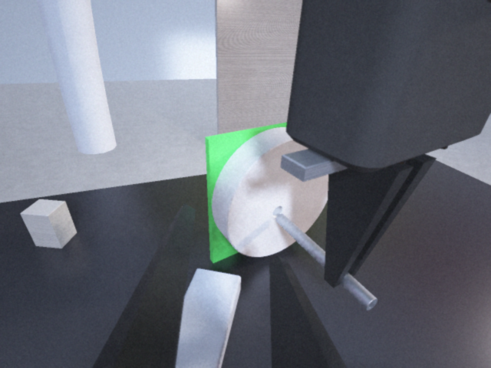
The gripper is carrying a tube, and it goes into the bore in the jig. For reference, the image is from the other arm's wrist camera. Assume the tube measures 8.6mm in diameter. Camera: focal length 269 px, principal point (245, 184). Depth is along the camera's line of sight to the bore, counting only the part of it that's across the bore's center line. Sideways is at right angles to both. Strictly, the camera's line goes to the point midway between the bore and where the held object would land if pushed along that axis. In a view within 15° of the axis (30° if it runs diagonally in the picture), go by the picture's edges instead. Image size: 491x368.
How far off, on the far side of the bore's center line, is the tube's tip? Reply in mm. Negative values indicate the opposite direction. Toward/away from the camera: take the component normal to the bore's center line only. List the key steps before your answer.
Tip at (280, 217), bore at (277, 211)
Gap along the axis ≈ 3.6 mm
Pushed straight in, it lands at (277, 215)
Its miss has a component of 2.0 px farther from the camera
Scale that way ≈ 0.72 px/mm
Offset = 2.0 / 0.72 = 2.8 mm
Final answer: 2.8
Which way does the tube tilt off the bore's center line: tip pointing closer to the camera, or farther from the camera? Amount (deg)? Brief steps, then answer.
Tip at (280, 217)
50 mm back along its center line: (321, 256)
If it were straight, that would be at (325, 256)
The difference has a component of 3.0 px closer to the camera
At about 0.63 px/mm, that's 3.0 / 0.63 = 4.8 mm
Its back end leans asin(4.8 / 50) = 6° that way, so its tip points farther from the camera
Final answer: farther, 6°
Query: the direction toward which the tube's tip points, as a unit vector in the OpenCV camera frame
[-0.46, -0.43, 0.78]
